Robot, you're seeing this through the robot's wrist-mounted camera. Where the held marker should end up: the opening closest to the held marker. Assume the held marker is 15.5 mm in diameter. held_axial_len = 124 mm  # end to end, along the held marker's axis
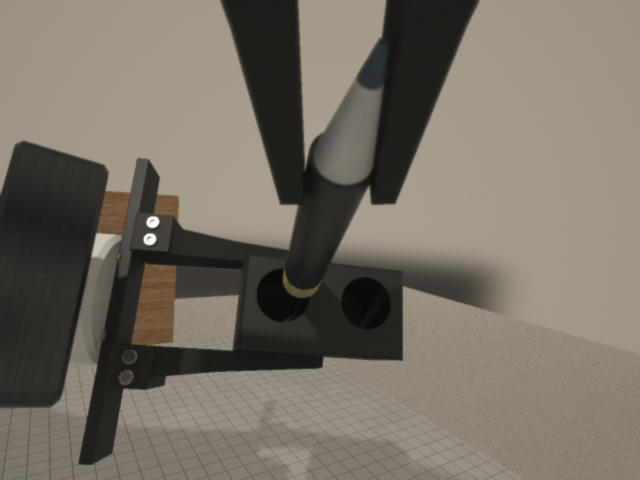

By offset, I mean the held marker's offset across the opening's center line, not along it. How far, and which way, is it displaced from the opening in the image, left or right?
7 mm right
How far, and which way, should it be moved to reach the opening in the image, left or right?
7 mm left
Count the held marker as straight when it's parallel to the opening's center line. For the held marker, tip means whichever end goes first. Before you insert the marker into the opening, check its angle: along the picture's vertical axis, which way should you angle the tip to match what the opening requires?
Up
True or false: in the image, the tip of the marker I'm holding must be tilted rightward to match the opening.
False
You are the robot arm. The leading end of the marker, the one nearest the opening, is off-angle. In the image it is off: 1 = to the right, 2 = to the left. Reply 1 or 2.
1
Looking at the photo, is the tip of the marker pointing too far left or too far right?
It's pointing too far right.
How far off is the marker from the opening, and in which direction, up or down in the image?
6 mm up
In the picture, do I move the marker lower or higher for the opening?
Move it lower in the picture.
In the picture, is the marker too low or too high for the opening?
It's too high in the picture.
